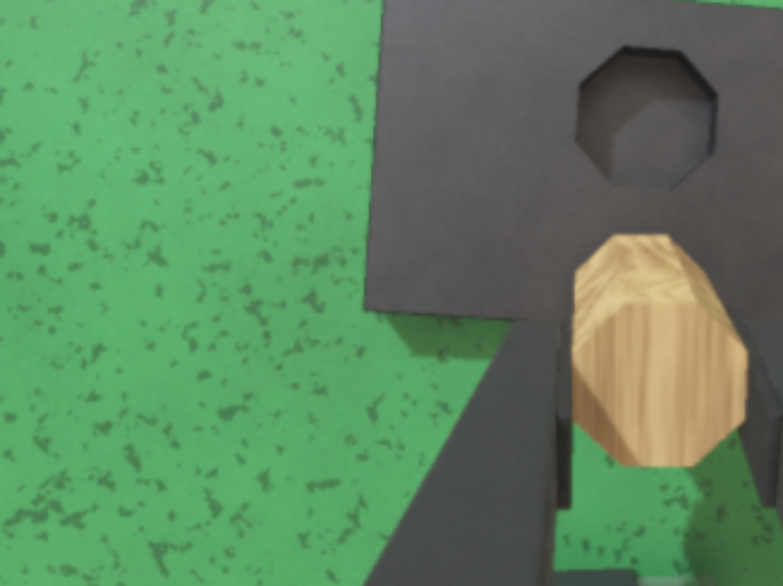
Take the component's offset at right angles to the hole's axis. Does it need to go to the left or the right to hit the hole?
right
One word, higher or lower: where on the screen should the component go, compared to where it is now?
higher
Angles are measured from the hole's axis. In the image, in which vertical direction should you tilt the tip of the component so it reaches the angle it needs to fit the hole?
Down
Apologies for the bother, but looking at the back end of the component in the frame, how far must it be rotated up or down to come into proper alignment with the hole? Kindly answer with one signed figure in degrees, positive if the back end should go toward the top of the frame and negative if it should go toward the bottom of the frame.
+11°
